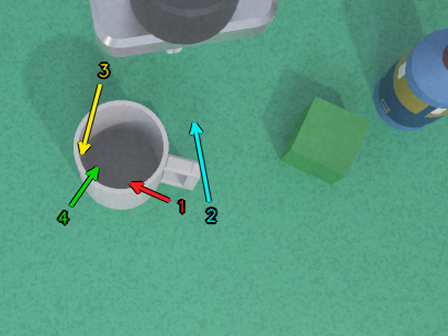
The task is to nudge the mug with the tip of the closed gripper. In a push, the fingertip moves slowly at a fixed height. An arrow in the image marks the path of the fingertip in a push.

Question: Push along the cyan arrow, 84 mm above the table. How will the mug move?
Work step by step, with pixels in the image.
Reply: The push goes from [208, 200] to [194, 124].
In the image, it goes mostly up.
The center of mass is at [128, 161]. Projected to the push's height, it's at [129, 153].
The push's line passes right of the center of mass.
Pushing up, right of the center of mass, turns it counterclockwise.
Answer: It slides, and turns counterclockwise by about 40° (seen from above).
